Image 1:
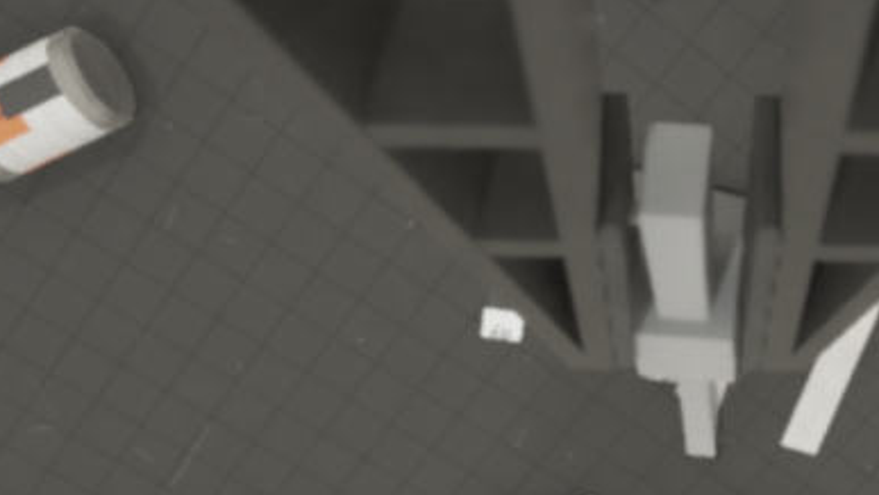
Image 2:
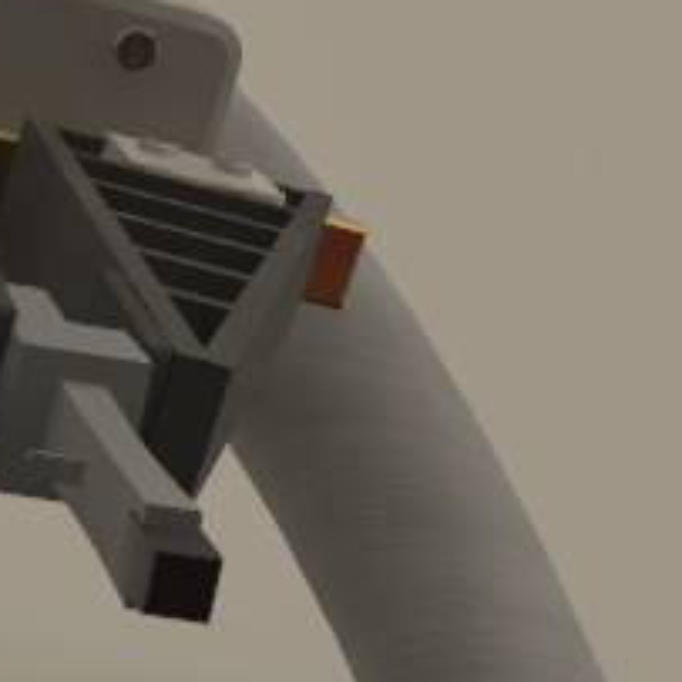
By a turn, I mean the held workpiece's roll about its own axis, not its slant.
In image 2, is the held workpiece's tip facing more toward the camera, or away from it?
toward

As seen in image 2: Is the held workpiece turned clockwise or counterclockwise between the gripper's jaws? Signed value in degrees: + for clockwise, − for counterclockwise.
-5.2
